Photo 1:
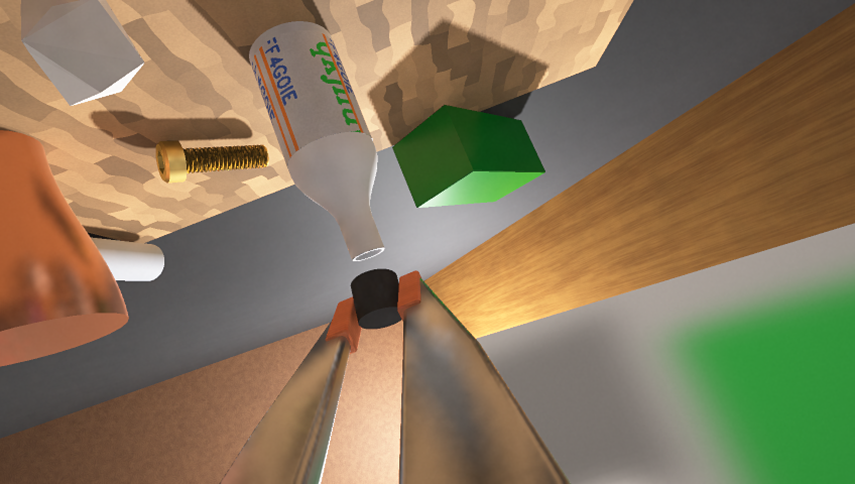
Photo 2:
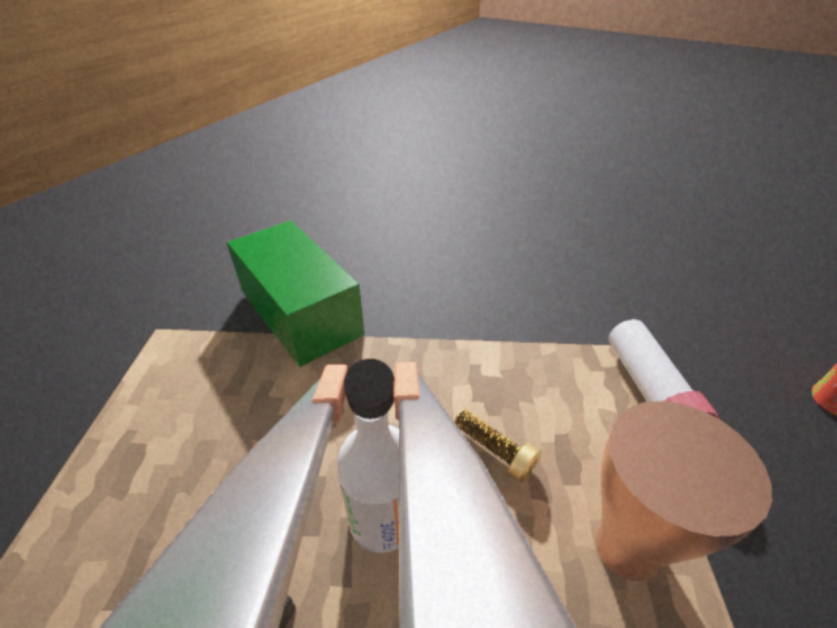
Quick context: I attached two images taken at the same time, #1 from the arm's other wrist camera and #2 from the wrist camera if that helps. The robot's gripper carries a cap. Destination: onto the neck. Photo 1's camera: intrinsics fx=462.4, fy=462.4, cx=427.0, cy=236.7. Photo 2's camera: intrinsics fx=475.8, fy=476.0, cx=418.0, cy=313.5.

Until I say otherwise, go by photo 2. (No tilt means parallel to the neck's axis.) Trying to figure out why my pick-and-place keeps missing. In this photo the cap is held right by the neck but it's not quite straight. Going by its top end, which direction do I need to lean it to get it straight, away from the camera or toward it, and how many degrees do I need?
Away from the camera, 20.5°
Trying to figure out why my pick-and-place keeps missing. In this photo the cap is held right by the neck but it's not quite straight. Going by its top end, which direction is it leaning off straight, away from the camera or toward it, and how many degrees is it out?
Toward the camera, 20.5°
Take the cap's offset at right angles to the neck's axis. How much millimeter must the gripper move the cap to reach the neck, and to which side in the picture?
1 mm to the left
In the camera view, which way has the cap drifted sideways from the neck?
To the right
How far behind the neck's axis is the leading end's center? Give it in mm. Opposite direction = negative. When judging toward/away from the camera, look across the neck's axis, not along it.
-3
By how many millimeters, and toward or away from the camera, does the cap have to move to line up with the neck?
3 mm away from the camera.
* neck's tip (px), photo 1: (368,254)
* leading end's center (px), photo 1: (373,280)
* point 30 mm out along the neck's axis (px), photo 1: (398,332)
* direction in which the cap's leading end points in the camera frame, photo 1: [-0.26, -0.82, 0.51]
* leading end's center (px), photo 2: (371,396)
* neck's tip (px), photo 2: (370,407)
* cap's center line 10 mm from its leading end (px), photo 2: (370,387)
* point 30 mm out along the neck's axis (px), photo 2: (364,351)
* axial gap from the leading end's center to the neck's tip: 10 mm
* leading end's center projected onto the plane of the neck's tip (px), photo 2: (373,413)
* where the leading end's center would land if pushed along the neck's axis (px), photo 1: (364,255)
